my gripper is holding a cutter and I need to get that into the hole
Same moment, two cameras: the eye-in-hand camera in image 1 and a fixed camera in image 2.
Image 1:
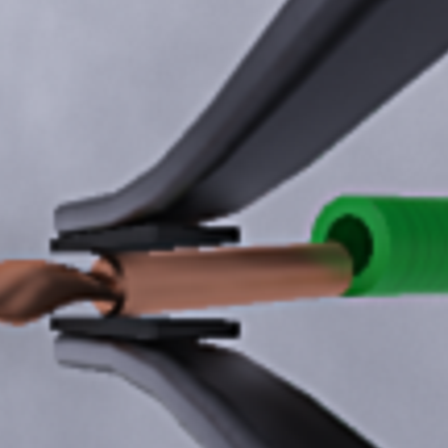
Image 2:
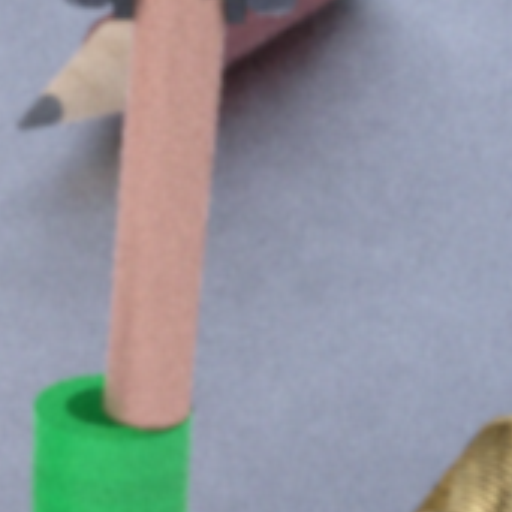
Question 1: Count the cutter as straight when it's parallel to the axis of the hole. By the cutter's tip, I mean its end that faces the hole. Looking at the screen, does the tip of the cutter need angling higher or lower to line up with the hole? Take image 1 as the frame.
Lower
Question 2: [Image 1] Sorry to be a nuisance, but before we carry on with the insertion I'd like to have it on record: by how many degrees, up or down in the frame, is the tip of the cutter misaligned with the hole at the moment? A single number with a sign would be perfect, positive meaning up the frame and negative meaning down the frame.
+2°
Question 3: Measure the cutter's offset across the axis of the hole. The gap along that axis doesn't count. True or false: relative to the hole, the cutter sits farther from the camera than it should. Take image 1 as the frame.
True
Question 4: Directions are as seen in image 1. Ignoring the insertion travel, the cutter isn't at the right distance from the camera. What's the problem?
It's too far from the camera.
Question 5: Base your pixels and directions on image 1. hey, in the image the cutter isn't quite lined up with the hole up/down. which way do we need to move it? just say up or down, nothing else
up
